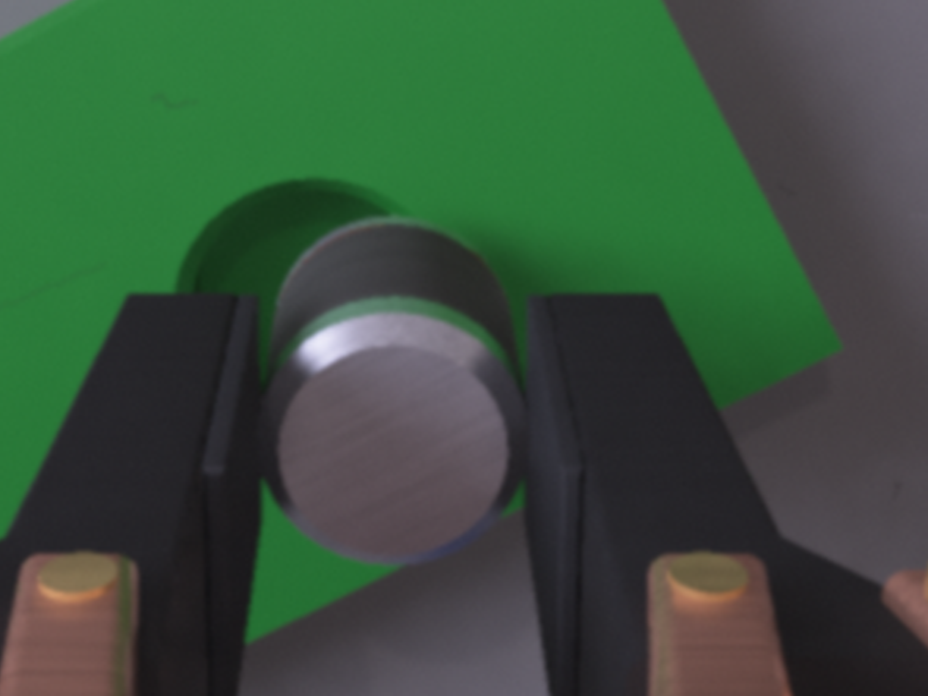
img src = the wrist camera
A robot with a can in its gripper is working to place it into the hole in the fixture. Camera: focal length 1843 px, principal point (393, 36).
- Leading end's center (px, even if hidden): (393, 321)
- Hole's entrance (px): (315, 314)
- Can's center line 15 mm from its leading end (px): (393, 384)
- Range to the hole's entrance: 18.5 cm
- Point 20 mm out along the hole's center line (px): (306, 400)
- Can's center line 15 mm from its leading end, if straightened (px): (393, 384)
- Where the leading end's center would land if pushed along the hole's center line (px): (393, 315)

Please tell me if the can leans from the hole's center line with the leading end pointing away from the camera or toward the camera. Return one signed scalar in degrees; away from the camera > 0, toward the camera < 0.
0

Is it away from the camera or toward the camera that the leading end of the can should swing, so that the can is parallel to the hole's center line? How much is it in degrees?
0°
